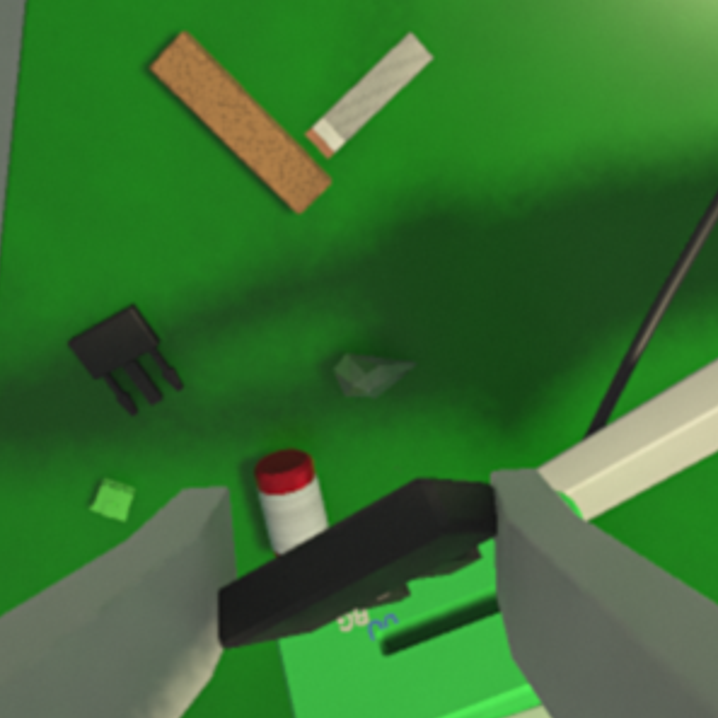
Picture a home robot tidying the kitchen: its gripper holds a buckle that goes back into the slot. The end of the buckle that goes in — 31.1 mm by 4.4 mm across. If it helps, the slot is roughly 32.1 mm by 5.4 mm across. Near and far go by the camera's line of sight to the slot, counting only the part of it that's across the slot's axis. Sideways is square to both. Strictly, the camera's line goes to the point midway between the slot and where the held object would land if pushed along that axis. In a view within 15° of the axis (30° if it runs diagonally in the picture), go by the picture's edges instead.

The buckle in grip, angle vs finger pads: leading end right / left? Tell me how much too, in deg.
25.1° right

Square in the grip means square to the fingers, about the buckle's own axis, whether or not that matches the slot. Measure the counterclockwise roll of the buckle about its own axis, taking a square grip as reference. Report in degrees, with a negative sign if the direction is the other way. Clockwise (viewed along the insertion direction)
22.5

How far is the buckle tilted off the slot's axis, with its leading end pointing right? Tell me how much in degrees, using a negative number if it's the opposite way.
21.7

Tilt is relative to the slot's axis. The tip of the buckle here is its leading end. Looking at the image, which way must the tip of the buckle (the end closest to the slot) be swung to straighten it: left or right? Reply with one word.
left

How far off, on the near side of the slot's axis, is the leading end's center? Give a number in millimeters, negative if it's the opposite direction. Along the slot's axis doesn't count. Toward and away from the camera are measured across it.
5.1

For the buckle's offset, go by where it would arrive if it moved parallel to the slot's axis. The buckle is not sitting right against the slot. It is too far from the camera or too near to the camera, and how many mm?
Too near to the camera, by 5.1 mm.

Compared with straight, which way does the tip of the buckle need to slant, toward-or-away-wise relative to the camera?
Toward the camera
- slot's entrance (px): [457, 614]
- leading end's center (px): [462, 553]
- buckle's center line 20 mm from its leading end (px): [406, 558]
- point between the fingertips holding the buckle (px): [364, 542]
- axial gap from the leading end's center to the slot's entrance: 33.1 mm
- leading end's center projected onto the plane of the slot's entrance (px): [498, 619]
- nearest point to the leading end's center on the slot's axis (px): [415, 548]
